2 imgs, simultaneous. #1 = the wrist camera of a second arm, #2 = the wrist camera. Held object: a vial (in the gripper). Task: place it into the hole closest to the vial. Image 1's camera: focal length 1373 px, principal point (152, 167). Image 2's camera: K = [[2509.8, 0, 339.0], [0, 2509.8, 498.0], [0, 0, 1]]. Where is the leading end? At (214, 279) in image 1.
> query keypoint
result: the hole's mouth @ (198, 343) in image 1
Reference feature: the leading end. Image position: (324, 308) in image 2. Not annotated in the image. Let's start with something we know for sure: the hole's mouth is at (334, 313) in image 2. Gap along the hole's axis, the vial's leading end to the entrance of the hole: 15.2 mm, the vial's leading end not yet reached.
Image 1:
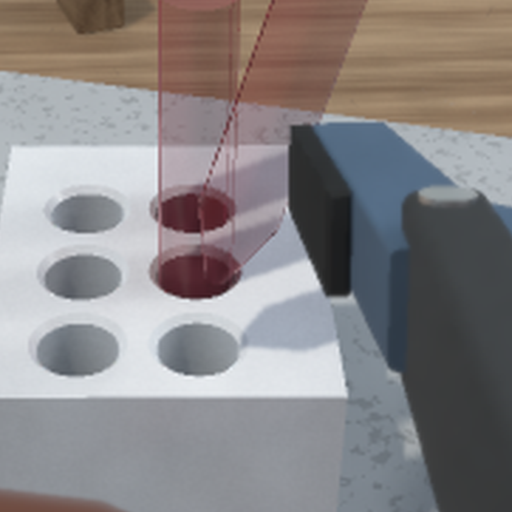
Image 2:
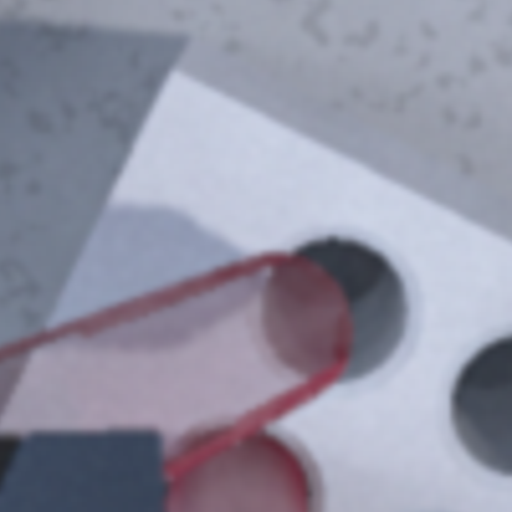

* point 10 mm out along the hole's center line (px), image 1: (199, 296)
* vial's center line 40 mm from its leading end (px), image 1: (297, 57)
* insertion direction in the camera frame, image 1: [0.00, 0.85, 0.53]
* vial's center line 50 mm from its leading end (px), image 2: (95, 413)
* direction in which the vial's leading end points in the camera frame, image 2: [0.32, -0.22, 0.92]
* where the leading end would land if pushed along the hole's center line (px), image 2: (322, 282)
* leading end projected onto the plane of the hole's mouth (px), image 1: (212, 351)

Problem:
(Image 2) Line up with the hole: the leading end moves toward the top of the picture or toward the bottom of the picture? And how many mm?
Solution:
down, 3 mm

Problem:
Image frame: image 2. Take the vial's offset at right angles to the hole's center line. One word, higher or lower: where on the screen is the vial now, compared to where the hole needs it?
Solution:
higher

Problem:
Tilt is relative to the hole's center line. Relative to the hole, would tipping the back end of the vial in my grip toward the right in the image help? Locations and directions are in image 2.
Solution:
Yes

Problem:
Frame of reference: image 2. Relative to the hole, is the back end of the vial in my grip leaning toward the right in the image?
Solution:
No

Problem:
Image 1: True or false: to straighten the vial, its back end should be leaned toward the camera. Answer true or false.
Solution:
true

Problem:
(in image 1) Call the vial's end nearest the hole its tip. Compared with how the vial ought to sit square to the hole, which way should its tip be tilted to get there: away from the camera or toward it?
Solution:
Away from the camera
